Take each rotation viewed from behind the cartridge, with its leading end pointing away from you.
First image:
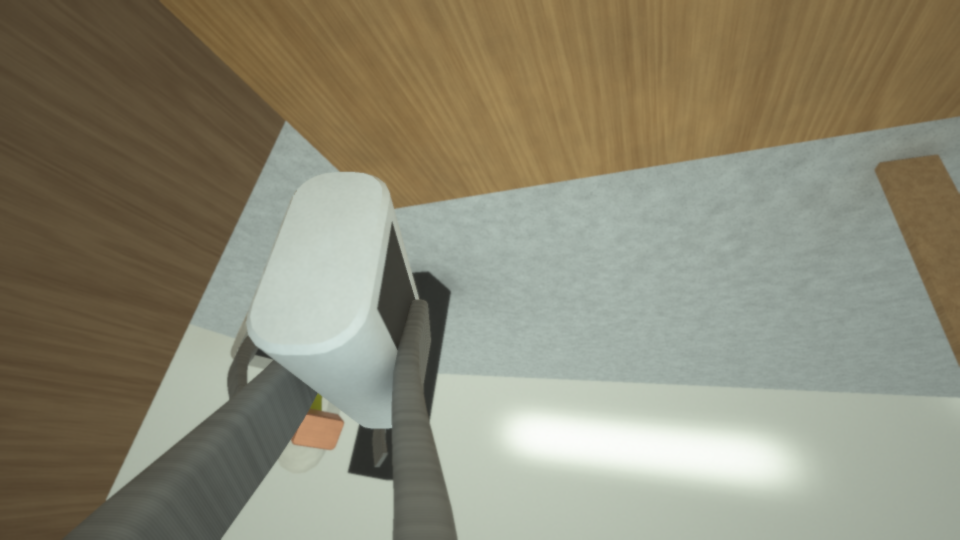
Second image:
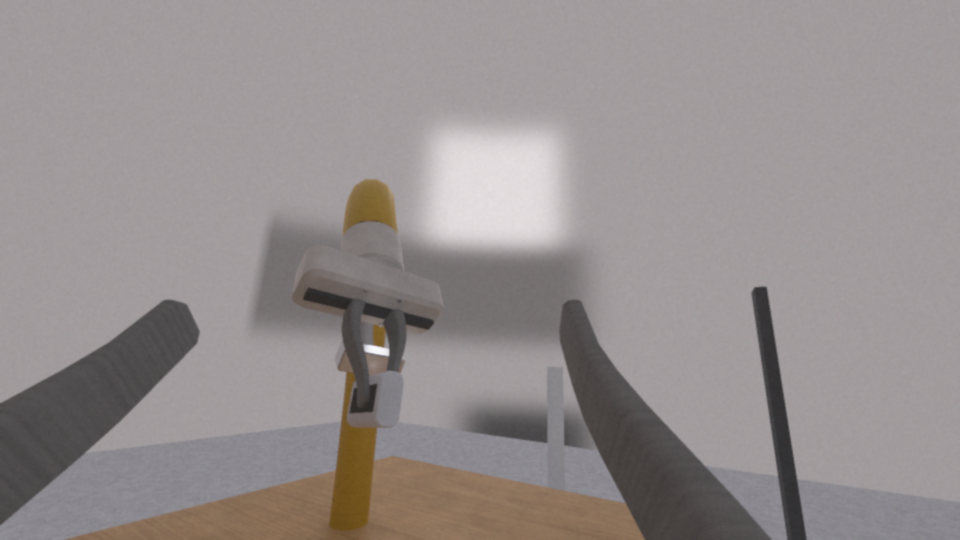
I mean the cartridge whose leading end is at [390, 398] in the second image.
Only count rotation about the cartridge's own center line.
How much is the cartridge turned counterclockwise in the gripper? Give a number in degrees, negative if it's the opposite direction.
0
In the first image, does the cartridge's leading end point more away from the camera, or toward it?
away
